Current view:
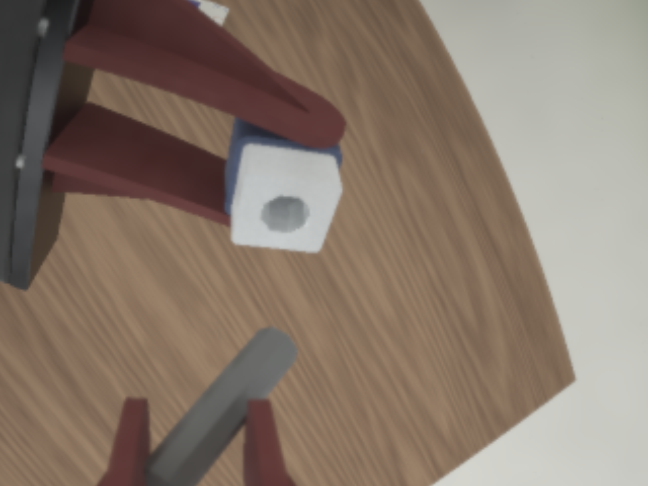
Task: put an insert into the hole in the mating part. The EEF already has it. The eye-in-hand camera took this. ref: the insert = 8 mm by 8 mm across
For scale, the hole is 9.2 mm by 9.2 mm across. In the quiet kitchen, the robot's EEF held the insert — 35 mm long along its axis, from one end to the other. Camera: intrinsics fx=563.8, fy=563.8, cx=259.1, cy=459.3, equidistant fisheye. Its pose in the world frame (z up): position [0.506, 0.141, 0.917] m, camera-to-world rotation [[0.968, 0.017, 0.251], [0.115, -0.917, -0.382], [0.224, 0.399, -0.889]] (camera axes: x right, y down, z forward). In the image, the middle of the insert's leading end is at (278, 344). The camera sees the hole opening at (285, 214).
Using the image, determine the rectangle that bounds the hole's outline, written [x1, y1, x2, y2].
[260, 196, 309, 232]
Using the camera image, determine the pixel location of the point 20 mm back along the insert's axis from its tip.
(214, 420)
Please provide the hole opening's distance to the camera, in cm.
11.2 cm
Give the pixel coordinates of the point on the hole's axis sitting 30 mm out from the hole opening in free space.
(297, 335)
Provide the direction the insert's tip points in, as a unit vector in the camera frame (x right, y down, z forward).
[0.53, -0.72, 0.45]
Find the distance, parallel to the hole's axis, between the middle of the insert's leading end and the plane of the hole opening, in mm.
25 mm
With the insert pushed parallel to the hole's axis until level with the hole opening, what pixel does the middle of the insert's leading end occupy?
(271, 248)
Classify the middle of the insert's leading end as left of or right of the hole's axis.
left
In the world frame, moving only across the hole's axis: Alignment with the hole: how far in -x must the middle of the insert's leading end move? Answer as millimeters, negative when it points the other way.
0
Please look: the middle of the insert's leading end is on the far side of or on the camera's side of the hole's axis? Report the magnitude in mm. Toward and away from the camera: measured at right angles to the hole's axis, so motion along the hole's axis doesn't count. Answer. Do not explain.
far side, 9 mm
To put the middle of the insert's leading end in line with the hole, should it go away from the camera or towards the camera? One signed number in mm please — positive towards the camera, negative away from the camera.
9
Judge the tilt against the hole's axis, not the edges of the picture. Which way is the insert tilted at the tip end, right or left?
Right
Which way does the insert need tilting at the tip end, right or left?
Left
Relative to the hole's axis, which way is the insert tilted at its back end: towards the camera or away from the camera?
towards
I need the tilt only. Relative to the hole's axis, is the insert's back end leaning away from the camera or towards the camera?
towards
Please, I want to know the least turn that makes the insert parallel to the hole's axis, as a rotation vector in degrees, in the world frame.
[-2, 26, 23]
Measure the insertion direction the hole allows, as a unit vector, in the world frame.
[0.05, 0.67, -0.74]
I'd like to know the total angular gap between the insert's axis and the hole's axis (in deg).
35.0 degrees
